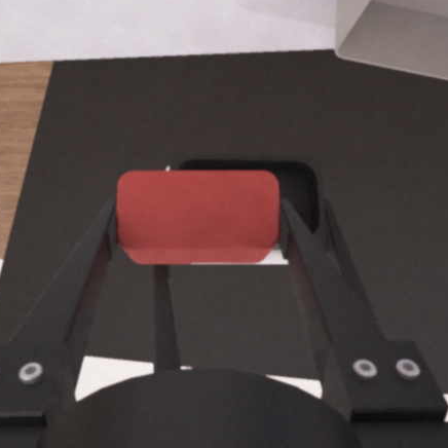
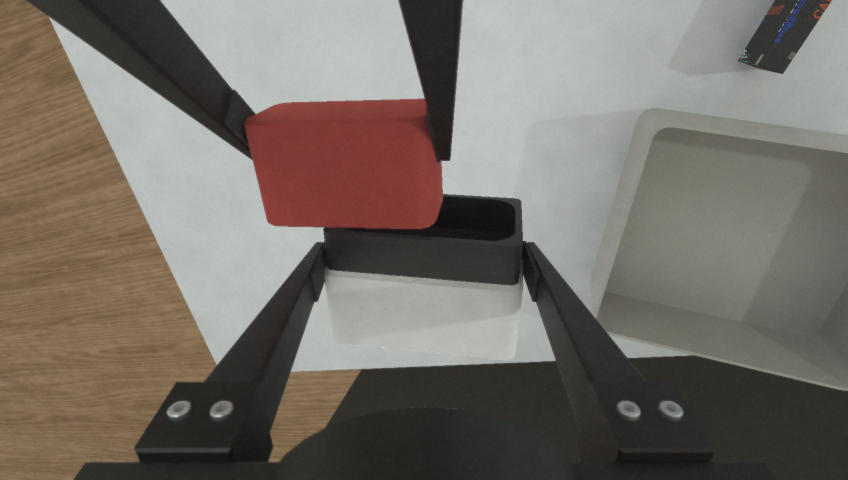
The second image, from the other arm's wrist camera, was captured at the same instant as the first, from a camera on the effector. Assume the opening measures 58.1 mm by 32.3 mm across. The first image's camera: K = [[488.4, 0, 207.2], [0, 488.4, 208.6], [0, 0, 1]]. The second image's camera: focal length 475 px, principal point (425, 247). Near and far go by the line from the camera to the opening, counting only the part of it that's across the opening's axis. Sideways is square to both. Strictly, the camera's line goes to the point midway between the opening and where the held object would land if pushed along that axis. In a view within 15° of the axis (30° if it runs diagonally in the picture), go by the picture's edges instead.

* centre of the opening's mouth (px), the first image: (247, 198)
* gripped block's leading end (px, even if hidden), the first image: (198, 230)
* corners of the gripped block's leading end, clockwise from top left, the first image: (133, 199), (263, 199), (265, 261), (131, 262)
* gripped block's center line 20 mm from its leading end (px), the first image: (198, 216)
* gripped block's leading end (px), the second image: (357, 210)
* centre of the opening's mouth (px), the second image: (428, 214)
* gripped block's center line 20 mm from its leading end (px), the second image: (349, 147)
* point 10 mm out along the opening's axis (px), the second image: (428, 186)
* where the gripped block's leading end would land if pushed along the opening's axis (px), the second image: (359, 229)
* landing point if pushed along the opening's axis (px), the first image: (197, 233)
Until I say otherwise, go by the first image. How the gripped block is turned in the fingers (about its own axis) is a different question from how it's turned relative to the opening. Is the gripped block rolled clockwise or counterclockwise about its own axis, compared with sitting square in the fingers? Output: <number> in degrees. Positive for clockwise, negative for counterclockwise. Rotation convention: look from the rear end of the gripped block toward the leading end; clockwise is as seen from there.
0
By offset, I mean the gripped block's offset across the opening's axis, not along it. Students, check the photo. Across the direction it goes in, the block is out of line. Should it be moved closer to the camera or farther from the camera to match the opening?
Farther
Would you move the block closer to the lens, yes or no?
No
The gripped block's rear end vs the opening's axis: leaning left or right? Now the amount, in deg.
3° left
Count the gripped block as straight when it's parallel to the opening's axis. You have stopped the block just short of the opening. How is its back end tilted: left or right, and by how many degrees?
Left, 3°
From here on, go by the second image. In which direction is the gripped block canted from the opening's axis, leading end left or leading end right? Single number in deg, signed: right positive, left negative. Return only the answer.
3
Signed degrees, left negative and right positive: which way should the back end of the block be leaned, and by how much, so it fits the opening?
+3°
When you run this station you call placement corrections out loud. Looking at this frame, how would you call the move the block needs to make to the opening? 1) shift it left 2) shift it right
2
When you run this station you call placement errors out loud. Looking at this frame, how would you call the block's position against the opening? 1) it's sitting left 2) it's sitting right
1
